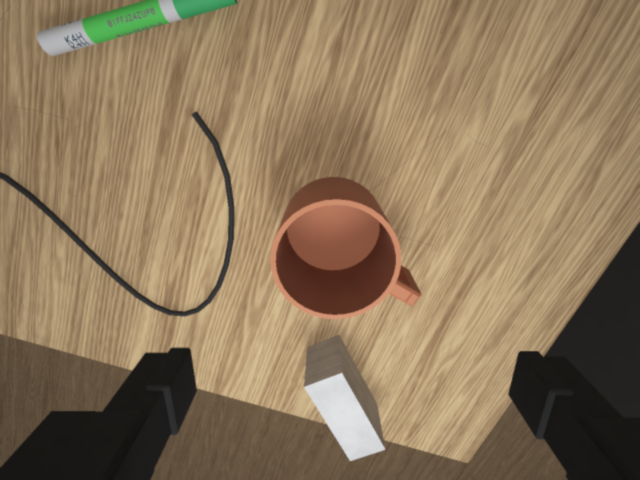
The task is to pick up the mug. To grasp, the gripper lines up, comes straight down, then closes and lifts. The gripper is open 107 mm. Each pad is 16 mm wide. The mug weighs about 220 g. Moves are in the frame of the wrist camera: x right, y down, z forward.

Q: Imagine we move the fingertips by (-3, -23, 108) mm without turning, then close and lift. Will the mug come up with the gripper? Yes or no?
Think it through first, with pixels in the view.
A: Open fingertips: (249, 272) and (415, 273)
Their height above the table: 86 mm
Way in: clear.
Between the pads: nothing. They close 9 mm short of it.
Answer: No
